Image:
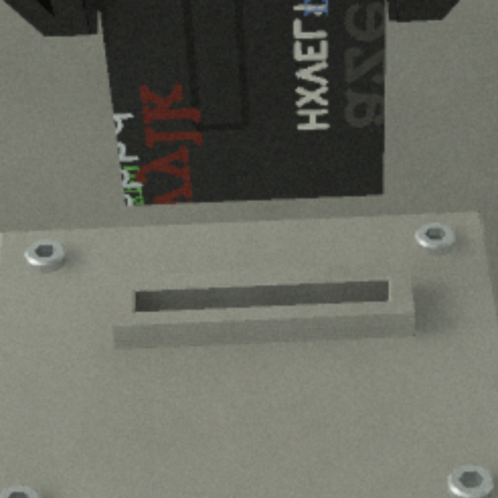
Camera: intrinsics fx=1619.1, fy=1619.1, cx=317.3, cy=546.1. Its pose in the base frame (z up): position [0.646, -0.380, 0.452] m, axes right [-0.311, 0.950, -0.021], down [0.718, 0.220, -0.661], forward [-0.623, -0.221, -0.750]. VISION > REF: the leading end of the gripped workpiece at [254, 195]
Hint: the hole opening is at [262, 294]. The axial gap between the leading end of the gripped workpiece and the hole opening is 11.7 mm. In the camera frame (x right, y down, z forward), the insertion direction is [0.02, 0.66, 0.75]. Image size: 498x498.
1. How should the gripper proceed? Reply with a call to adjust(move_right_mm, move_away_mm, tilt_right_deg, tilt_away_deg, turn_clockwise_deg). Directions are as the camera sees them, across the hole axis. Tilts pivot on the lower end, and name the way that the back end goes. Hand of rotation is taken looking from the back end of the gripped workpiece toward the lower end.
adjust(0.2, -0.3, 0, 0, 0)
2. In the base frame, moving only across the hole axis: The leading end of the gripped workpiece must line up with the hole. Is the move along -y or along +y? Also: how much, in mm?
+y, 0.3 mm
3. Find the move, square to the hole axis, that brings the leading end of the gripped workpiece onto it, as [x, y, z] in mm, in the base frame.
[0.2, 0.3, 0.0]
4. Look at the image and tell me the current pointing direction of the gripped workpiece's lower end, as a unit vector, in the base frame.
[0.00, 0.00, -1.00]
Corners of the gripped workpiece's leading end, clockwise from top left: [126, 193], [382, 182], [383, 196], [125, 207]
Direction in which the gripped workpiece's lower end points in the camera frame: [0.02, 0.66, 0.75]
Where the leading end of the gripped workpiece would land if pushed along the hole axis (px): [260, 292]
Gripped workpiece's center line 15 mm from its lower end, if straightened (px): [245, 52]
